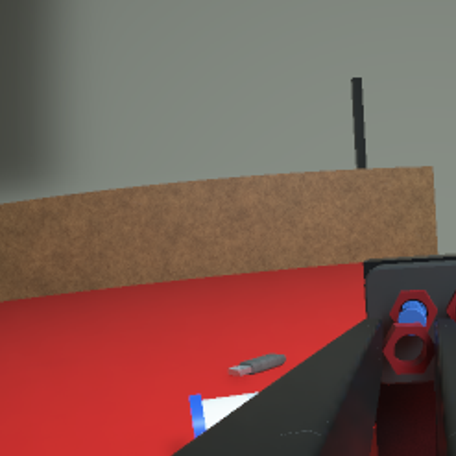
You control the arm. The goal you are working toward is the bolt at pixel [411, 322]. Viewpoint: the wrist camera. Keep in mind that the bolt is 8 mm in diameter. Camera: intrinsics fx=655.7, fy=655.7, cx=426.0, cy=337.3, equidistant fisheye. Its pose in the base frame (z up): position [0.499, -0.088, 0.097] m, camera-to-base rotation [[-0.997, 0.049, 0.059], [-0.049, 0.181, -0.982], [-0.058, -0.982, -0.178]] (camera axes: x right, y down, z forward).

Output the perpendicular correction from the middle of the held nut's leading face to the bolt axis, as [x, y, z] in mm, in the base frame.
[-1.7, -0.1, 6.0]

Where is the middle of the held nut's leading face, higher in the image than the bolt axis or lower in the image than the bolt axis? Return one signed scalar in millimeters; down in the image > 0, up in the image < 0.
6

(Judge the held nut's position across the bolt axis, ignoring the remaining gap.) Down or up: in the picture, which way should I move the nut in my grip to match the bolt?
up

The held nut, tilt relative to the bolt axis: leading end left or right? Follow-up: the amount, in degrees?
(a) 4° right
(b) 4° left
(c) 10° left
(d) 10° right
c

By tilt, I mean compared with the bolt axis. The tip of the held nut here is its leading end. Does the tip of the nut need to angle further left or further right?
Further right

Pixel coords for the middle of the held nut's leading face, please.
(406, 345)

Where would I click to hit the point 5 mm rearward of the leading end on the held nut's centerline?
(409, 349)

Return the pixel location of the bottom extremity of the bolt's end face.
(411, 335)

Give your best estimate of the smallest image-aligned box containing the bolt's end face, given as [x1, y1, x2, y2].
[398, 308, 425, 335]

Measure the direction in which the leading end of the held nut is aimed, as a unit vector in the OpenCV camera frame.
[-0.17, -0.18, 0.97]

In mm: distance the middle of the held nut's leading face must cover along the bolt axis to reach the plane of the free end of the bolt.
Hard to tell from nearly end-on: roughly 0 to 11 mm. A look from the side would settle it.

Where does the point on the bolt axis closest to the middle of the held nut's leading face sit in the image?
(411, 323)

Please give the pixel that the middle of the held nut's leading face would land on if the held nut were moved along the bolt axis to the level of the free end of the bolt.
(407, 343)
